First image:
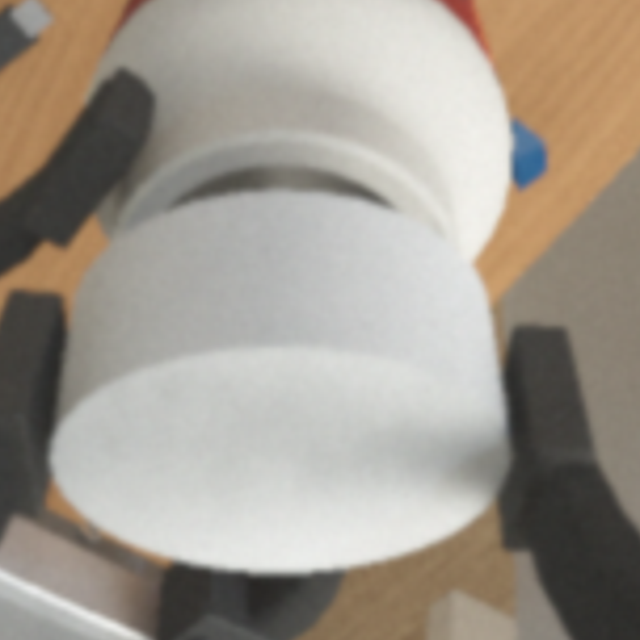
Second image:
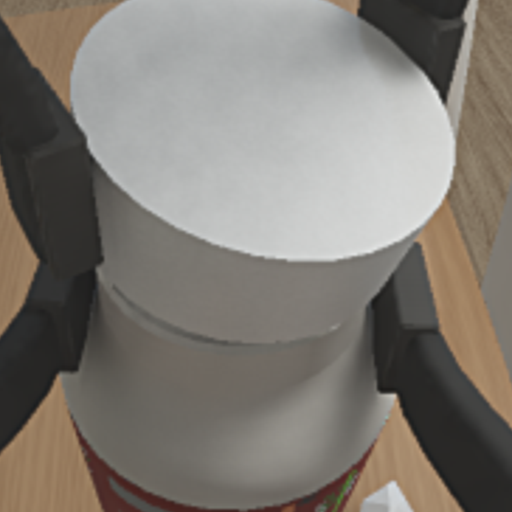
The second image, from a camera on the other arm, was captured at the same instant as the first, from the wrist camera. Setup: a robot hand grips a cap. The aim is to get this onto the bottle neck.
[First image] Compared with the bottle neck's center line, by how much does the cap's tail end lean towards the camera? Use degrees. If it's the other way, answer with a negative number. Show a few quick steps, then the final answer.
If it were straight, the cap would be seen about 41° from end-on
It's seen about 53° from end-on
Its tail end leans 53 - 41 = 12° further from the camera, so its leading end points nearer to the camera
Answer: -12

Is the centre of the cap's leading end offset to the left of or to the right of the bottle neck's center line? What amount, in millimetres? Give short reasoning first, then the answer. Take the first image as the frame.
Leading end at (280, 335), bottle neck at (284, 288)
Gap along the axis ≈ 8.9 mm
Pushed straight on, it lands at (284, 289)
Its miss has a component of 0.4 px to the left
Scale that way ≈ 7.93 px/mm
Offset = 0.4 / 7.93 = 0.1 mm
Answer: 0.1 mm left

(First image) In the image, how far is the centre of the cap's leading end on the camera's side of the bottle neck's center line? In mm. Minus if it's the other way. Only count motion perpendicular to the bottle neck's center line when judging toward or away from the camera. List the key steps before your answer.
The first image: leading end at (280, 335), bottle neck at (284, 288)
The second image: leading end at (239, 190), bottle neck at (236, 231)
Let g be the gap along the axis, d the offset away from the first image's camera, and s the offset to the right in the first image
s ≈ -0.1 mm
In the first image it looks 5.7 mm out along the axis: 0.63 g + 0.78 d = 5.7
In the second image it looks 6.1 mm out along the axis: 0.7 g - 0.6 d + 0.4 s = 6.1
Solving: g = 8.9 mm, d = 0.1 mm
Answer: -0.1

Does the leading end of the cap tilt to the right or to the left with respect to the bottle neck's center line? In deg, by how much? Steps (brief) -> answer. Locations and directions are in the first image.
Leading end at (280, 335)
10 mm back along its center line: (280, 405)
If it were straight, that would be at (276, 393)
The difference has a component of 5.7 px to the right
At about 8.85 px/mm, that's 5.7 / 8.85 = 0.6 mm
Its tail end leans asin(0.6 / 10) = 3° that way, so its leading end points to the left
Answer: 3° left
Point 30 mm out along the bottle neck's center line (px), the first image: (270, 466)
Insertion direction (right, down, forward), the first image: [0.07, -0.62, 0.78]
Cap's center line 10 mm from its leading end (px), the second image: (254, 144)
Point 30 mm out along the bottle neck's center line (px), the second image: (246, 67)
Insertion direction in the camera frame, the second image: [-0.03, 0.70, 0.71]
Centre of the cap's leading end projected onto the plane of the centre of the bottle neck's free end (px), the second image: (237, 232)
